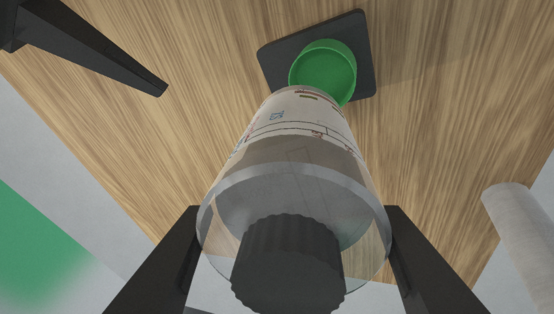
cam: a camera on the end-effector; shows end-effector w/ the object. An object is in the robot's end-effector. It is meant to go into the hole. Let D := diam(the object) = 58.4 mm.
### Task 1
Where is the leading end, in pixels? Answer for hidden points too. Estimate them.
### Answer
[299, 130]
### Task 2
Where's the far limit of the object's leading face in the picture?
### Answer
[287, 164]
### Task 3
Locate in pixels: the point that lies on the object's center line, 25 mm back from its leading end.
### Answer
[297, 147]
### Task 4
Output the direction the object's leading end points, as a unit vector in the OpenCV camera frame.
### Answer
[0.09, -0.49, 0.87]
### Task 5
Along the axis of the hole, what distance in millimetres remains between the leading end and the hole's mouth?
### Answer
85.2 mm
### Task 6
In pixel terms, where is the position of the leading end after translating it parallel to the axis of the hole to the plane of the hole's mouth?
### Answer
[318, 82]
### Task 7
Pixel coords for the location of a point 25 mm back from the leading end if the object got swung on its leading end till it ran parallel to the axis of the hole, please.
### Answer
[289, 153]
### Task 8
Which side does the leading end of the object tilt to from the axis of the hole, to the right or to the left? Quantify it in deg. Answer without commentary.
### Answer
7° left
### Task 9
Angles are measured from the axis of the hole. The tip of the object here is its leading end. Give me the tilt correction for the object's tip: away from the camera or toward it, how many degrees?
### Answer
Toward the camera, 12°
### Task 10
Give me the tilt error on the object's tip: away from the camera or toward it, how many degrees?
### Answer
Away from the camera, 12°
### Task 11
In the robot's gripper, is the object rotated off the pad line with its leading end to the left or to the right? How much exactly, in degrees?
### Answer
4° right
